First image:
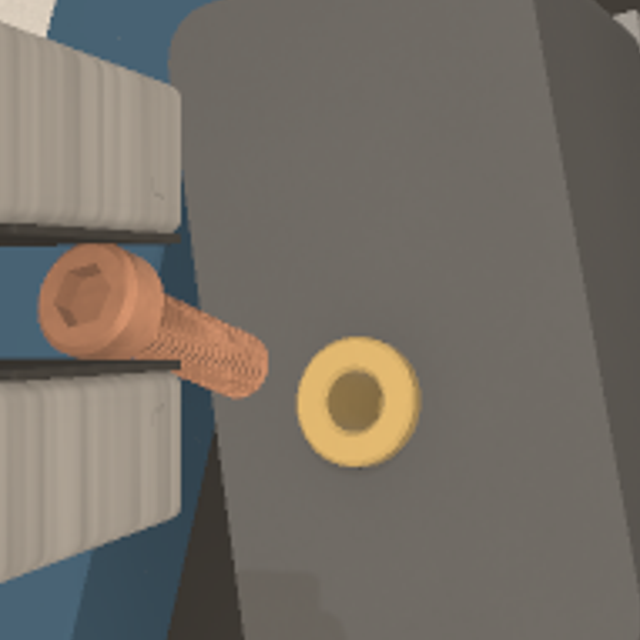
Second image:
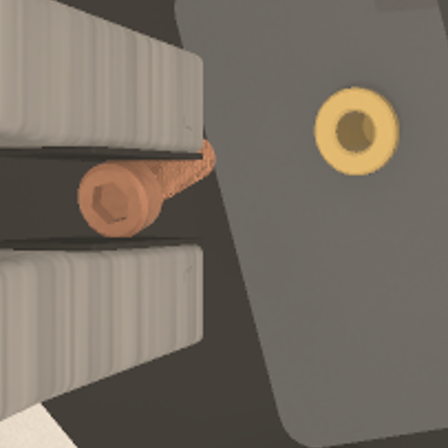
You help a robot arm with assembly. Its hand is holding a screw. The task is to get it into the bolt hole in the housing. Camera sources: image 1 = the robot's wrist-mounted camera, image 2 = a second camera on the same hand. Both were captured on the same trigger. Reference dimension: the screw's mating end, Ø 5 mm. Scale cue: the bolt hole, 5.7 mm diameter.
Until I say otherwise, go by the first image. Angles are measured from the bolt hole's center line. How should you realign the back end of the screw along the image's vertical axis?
Tilt it down
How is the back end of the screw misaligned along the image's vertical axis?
Tilted up
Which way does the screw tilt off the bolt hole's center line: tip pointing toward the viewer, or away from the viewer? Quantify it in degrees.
3.2° toward
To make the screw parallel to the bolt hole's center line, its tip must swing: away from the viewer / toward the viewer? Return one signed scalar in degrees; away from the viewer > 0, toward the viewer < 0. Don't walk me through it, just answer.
+3.2
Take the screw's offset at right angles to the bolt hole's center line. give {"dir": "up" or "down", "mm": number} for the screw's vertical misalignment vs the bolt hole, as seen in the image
{"dir": "up", "mm": 1.1}
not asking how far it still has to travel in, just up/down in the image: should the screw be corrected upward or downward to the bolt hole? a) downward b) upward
a
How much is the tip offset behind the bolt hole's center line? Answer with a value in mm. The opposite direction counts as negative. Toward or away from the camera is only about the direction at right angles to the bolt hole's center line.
-6.8
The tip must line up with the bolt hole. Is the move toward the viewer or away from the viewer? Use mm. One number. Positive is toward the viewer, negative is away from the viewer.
-6.8
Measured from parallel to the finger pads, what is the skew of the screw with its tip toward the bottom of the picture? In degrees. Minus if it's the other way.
+15.2
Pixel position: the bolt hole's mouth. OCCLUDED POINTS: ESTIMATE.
[352, 400]
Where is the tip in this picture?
[241, 366]
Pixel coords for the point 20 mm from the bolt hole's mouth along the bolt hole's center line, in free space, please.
[245, 382]
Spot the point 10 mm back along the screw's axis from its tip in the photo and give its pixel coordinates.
[167, 333]
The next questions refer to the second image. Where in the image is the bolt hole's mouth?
[353, 132]
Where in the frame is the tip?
[196, 156]
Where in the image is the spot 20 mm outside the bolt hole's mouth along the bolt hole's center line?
[297, 144]
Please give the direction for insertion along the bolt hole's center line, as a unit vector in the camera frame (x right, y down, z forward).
[0.36, -0.12, 0.92]
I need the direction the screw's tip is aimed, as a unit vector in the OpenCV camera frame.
[0.32, -0.26, 0.91]
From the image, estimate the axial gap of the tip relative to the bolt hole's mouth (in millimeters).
33.0
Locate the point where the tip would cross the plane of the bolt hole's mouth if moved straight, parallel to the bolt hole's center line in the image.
[307, 134]
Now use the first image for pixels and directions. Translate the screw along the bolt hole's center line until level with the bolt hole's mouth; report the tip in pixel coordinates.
[421, 400]
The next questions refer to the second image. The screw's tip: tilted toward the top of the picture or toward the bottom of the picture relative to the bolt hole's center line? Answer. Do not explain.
Up
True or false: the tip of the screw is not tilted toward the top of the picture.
False
